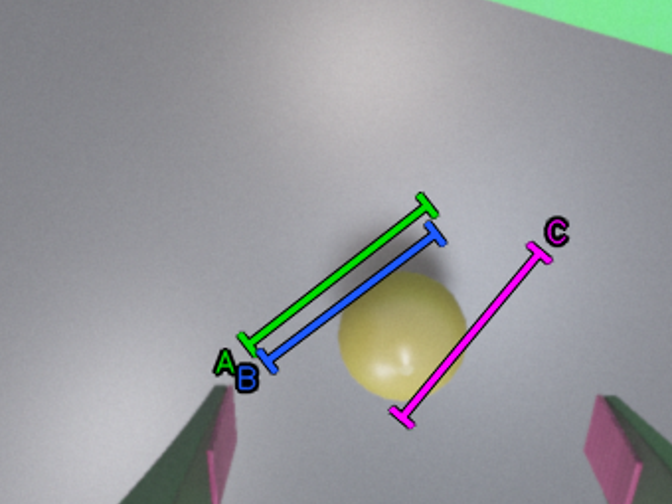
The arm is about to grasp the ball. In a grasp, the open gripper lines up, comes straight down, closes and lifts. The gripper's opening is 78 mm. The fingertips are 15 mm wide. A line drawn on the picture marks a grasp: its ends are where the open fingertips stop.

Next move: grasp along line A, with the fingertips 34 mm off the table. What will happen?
The fingers miss it, and close on air.
